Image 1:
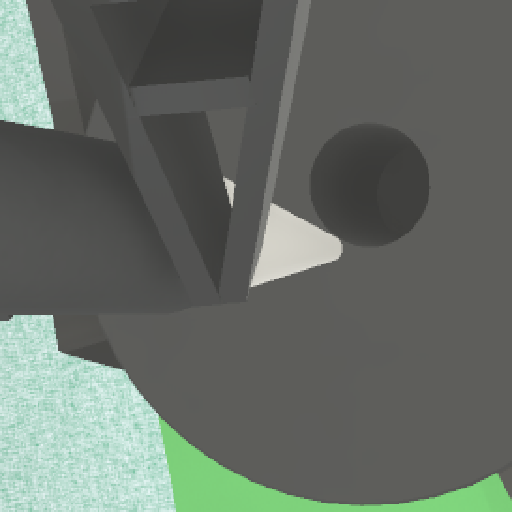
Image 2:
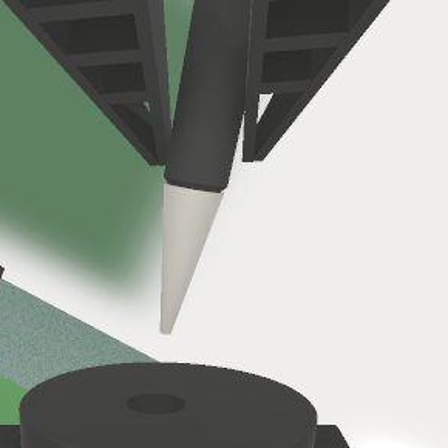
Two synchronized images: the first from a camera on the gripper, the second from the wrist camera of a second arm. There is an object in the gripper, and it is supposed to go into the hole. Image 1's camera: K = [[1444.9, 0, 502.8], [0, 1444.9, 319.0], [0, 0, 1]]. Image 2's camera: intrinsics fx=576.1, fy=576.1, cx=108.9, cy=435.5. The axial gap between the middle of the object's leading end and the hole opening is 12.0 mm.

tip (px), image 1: (331, 248)
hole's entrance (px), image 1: (369, 185)
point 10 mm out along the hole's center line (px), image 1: (340, 179)
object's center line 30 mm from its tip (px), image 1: (130, 230)
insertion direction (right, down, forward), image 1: [0.16, -0.05, 0.99]
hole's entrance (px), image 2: (156, 403)
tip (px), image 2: (165, 332)
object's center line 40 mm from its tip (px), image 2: (214, 86)
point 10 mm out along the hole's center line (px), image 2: (157, 350)
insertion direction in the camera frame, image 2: [0.00, 0.92, 0.38]
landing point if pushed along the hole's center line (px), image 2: (163, 393)
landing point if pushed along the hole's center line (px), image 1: (367, 248)
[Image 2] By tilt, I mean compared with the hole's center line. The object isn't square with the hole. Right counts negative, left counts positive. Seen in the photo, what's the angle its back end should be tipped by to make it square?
9°
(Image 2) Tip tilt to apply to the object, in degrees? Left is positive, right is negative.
-9°
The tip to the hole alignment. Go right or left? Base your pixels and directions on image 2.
left
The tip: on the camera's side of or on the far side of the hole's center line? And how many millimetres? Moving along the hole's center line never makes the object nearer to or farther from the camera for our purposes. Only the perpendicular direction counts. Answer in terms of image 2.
far side, 5.7 mm
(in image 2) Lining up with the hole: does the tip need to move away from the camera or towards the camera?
towards
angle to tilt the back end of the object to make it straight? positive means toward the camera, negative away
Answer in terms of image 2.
-4°
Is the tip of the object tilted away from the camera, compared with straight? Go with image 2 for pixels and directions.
Yes
